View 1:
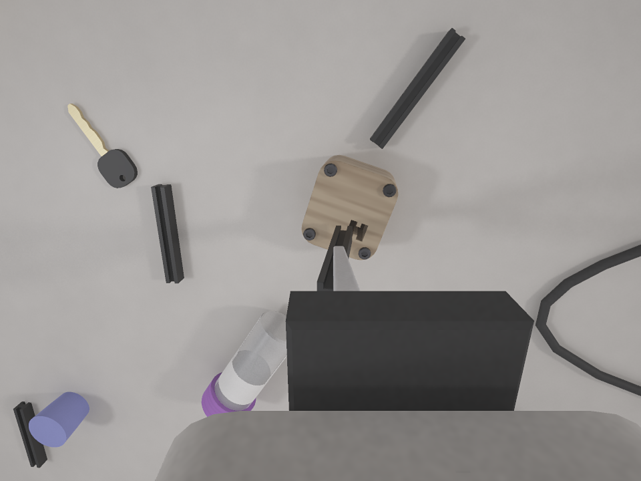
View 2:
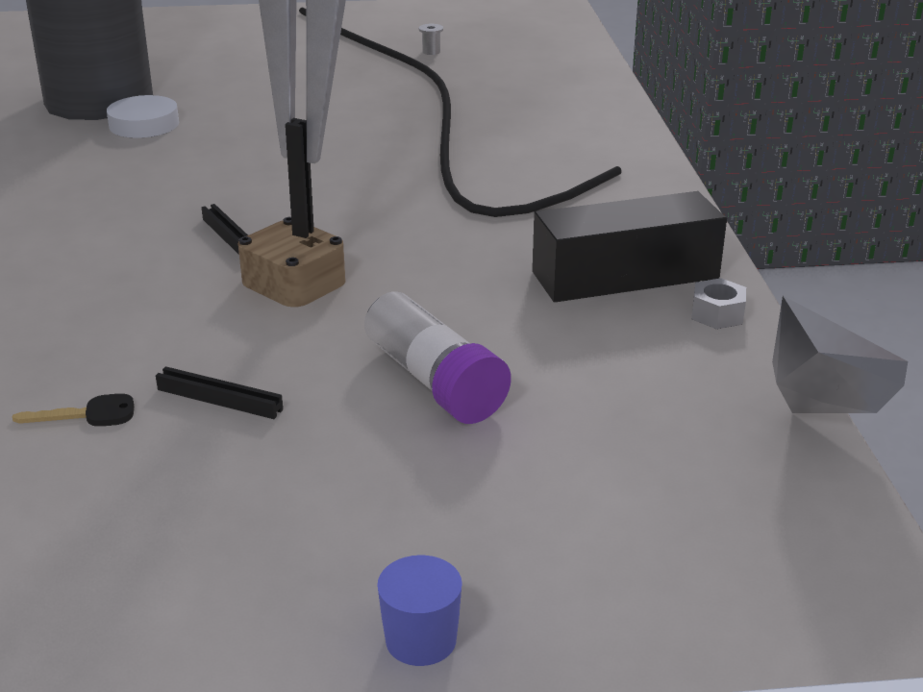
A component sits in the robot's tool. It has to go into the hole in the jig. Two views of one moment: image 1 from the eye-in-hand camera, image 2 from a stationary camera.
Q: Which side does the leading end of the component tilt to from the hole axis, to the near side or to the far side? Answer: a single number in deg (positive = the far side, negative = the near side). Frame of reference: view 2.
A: 1.9
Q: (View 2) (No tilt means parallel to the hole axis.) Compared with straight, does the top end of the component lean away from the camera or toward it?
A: toward
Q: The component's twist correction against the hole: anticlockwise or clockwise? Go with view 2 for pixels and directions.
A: The twist correction is clockwise.
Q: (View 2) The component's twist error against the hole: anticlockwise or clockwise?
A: The twist error is anticlockwise.
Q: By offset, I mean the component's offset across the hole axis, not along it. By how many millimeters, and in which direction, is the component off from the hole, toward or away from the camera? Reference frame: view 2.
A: 5 mm toward the camera
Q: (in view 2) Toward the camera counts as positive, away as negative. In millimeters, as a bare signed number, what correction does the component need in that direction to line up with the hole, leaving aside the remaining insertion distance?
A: -5
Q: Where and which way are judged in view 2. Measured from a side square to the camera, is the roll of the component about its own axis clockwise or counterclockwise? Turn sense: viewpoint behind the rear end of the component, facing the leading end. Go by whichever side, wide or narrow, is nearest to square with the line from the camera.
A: clockwise
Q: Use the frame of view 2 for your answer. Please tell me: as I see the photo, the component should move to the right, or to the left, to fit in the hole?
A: To the right
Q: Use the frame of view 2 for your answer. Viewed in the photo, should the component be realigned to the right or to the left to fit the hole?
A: Right
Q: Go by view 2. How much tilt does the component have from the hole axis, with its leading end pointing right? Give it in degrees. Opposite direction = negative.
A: -0.7
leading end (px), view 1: (344, 233)
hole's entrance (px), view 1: (356, 230)
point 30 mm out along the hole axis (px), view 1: (354, 251)
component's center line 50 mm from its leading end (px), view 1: (332, 277)
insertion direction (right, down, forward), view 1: [0.13, -0.33, 0.93]
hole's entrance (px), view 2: (311, 241)
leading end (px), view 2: (303, 233)
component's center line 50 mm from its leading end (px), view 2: (297, 145)
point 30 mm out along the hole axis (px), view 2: (307, 189)
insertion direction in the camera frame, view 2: [0.00, 0.85, 0.53]
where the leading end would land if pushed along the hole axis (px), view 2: (304, 246)
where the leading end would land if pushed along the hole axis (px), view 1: (345, 228)
